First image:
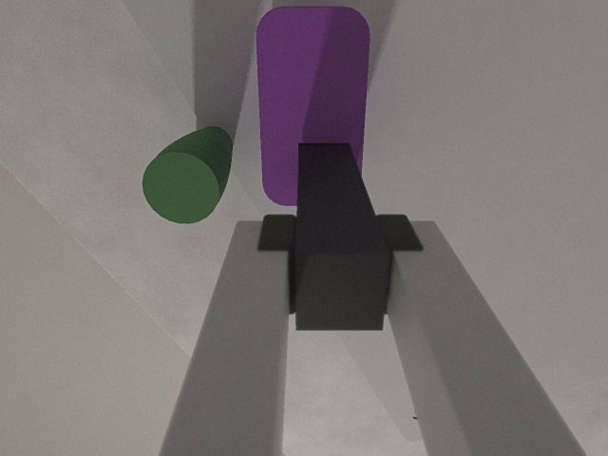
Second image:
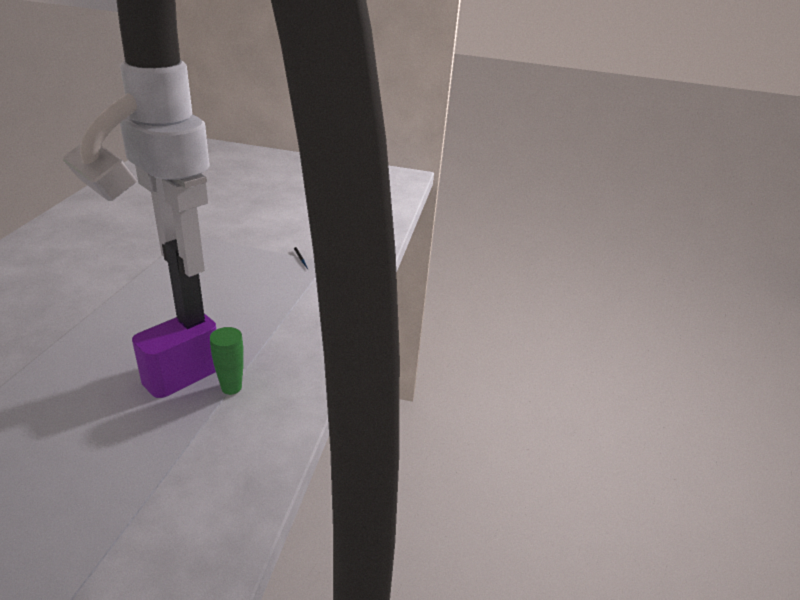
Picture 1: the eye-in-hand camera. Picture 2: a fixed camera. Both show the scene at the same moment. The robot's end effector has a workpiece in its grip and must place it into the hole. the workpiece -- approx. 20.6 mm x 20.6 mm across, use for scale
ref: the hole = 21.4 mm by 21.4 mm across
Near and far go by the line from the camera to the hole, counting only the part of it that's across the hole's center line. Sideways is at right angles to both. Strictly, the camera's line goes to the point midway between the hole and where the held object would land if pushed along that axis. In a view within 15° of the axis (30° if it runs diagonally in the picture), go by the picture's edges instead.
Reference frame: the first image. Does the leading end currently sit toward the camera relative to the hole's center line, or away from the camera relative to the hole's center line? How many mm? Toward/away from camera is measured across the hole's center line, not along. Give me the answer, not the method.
0 mm
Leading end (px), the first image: [324, 170]
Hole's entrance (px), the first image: [323, 168]
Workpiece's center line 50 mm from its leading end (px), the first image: [331, 221]
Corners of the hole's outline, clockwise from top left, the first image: [298, 143], [350, 143], [347, 191], [298, 191]
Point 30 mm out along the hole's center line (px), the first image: [326, 194]
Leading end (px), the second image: [190, 318]
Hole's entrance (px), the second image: [191, 320]
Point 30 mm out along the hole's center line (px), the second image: [187, 297]
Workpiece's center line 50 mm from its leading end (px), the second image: [184, 278]
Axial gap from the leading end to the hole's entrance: 3 mm
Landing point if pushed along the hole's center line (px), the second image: [191, 320]
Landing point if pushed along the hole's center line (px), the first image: [323, 168]
